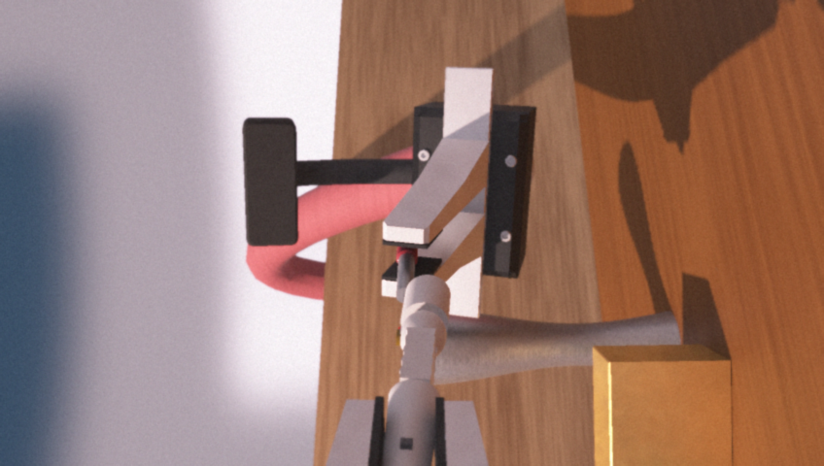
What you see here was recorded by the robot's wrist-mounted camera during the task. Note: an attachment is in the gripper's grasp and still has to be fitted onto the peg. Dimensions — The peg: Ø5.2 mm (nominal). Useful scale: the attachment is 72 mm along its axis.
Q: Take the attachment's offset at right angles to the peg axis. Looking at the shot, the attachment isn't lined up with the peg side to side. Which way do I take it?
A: Left
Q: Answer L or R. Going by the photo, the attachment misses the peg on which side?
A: R
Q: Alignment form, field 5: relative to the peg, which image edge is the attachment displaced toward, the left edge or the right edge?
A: Right edge
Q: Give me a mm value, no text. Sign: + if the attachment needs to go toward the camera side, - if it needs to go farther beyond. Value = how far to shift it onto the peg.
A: -8
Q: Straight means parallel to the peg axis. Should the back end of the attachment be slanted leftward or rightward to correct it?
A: It should be slanted rightward.
